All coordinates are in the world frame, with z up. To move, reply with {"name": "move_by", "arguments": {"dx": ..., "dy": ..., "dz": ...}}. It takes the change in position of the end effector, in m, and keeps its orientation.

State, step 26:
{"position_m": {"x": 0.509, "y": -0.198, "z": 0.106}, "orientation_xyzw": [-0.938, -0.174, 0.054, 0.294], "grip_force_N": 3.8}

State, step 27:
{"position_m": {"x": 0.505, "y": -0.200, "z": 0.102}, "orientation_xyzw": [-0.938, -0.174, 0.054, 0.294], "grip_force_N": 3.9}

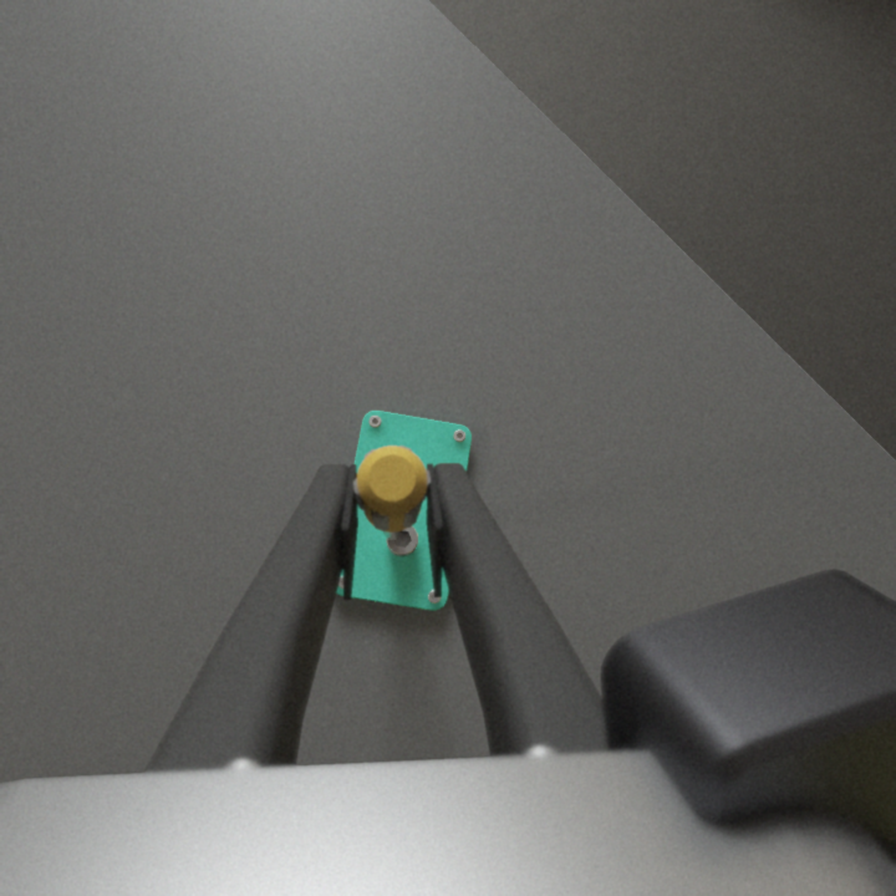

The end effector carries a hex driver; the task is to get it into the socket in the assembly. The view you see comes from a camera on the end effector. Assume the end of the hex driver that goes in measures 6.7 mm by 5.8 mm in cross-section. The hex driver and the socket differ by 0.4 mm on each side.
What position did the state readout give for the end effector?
{"x": 0.505, "y": -0.200, "z": 0.102}
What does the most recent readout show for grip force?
3.9 N
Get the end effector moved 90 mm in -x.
{"name": "move_by", "arguments": {"dx": -0.090, "dy": 0.000, "dz": 0.000}}
